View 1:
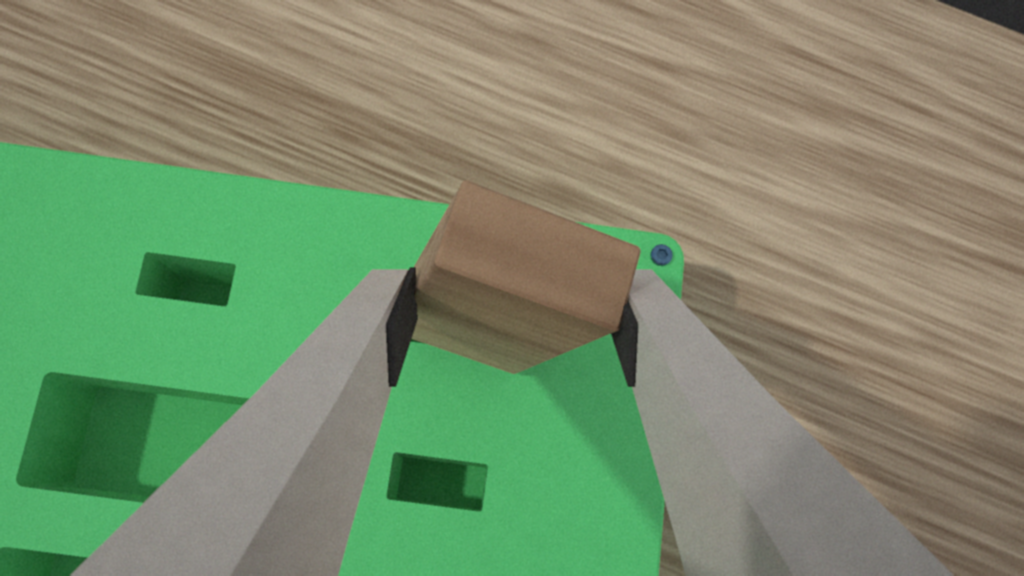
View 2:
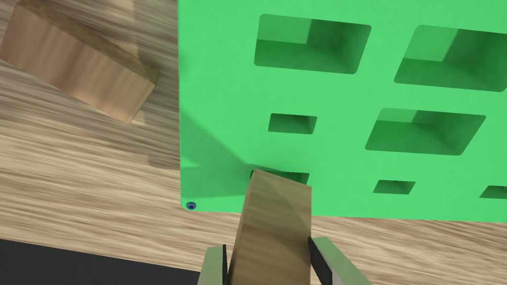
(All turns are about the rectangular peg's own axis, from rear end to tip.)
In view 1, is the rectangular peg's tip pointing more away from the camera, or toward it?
Away

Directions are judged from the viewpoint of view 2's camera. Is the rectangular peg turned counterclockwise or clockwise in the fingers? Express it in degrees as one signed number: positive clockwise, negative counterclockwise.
17

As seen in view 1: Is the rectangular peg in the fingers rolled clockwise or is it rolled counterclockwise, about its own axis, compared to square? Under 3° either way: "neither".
Clockwise

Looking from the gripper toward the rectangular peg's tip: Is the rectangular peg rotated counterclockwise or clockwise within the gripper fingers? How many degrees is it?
Clockwise, 17°

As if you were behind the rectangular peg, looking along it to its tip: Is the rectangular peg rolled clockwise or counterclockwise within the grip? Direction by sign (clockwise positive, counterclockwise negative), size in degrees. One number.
17

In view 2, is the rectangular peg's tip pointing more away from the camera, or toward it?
Away
